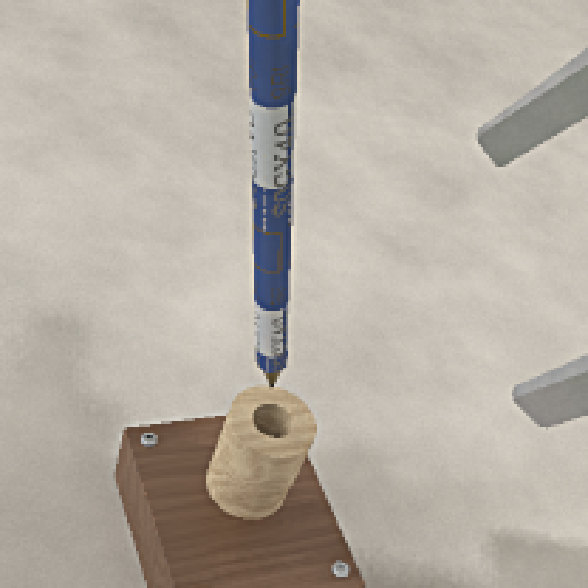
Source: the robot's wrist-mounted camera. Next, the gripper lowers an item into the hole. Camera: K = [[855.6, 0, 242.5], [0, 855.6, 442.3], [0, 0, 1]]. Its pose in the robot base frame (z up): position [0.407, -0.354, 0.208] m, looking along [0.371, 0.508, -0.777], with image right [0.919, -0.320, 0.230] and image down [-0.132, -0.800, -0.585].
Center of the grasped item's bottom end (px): (271, 387)
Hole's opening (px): (273, 420)
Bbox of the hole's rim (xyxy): [252, 403, 293, 437]
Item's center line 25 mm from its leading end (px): (272, 326)
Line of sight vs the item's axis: 32°
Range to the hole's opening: 20.8 cm
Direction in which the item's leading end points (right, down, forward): [0.03, 0.47, 0.88]
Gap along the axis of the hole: 4 mm
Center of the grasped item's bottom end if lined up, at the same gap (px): (277, 410)
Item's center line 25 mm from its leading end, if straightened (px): (300, 315)
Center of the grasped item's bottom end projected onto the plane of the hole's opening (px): (267, 397)
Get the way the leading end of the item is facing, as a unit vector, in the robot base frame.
[0.29, 0.06, -0.96]
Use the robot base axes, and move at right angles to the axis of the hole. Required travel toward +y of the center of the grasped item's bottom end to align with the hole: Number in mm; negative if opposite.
-7
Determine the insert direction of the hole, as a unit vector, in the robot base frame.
[0.00, 0.00, -1.00]
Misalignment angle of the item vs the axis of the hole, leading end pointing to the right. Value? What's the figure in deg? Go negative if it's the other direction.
+11
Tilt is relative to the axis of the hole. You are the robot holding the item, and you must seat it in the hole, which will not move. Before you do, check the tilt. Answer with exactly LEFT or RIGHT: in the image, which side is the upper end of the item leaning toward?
LEFT
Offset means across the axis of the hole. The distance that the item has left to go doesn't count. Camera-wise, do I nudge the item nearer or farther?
nearer
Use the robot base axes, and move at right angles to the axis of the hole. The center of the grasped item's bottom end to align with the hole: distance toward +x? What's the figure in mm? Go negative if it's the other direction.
-1
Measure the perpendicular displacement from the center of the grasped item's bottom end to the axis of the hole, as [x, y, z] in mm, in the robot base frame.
[-1.1, -7.1, 0.0]
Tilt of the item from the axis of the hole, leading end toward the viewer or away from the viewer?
Away
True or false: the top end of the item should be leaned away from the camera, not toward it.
True
